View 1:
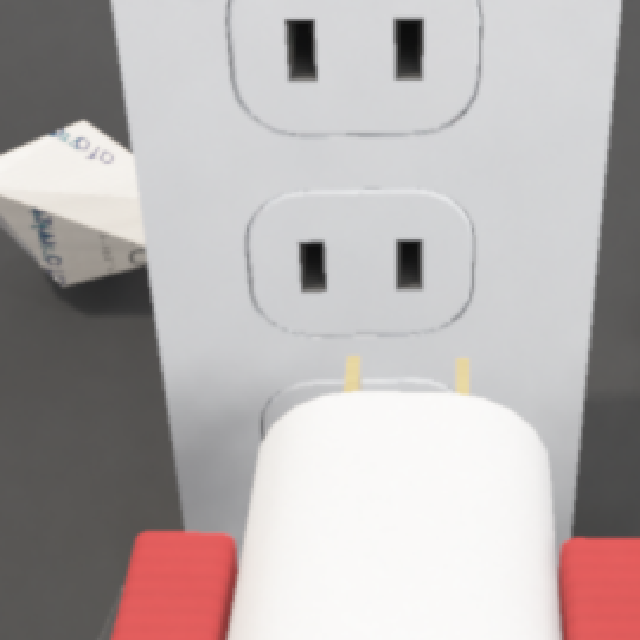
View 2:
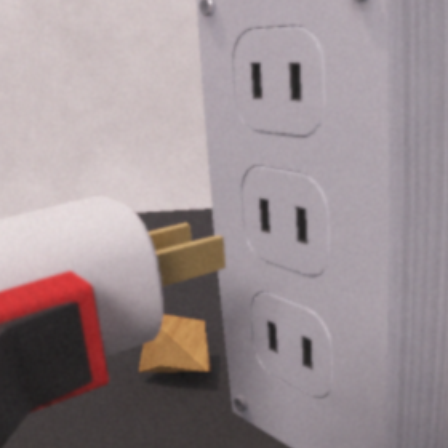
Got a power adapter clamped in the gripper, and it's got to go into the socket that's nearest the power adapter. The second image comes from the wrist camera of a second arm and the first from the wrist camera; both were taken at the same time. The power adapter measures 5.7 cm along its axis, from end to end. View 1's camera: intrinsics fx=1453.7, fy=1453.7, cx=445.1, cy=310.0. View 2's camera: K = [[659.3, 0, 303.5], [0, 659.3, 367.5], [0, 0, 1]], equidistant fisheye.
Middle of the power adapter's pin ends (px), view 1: (408, 375)
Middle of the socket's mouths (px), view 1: (361, 266)
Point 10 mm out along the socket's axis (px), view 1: (361, 312)
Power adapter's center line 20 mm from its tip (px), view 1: (403, 494)
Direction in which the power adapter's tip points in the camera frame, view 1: [0.01, -0.59, 0.80]
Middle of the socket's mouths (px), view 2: (282, 220)
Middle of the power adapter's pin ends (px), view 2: (206, 244)
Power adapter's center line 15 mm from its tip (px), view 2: (138, 262)
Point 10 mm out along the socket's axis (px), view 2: (247, 230)
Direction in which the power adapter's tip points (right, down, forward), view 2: [0.77, -0.32, 0.55]
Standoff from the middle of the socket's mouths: 24.7 mm
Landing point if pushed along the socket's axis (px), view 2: (298, 216)
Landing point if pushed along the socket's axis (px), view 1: (402, 254)
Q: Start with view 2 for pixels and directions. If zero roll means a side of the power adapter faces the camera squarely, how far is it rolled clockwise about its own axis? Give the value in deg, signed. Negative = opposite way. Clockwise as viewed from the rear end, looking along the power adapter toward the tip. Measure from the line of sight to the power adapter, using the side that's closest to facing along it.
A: 19
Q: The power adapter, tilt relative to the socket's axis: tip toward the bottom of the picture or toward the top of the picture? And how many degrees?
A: Down, 2°
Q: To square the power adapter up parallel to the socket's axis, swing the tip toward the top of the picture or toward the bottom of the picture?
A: Up
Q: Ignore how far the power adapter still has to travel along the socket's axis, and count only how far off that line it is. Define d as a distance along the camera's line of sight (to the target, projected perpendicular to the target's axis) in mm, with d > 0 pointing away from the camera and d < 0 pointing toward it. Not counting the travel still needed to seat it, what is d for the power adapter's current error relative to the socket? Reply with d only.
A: -5.8
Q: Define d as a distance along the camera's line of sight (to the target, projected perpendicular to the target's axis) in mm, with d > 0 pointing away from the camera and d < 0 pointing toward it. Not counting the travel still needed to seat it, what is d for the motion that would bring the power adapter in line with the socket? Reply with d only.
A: 5.8
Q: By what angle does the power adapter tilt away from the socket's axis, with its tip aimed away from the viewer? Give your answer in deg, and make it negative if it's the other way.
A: -3
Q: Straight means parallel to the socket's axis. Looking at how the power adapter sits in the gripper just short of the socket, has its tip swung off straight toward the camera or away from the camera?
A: Its tip has swung 3° toward the camera.
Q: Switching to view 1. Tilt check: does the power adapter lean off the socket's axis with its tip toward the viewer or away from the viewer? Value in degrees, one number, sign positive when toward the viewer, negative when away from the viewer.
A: -1
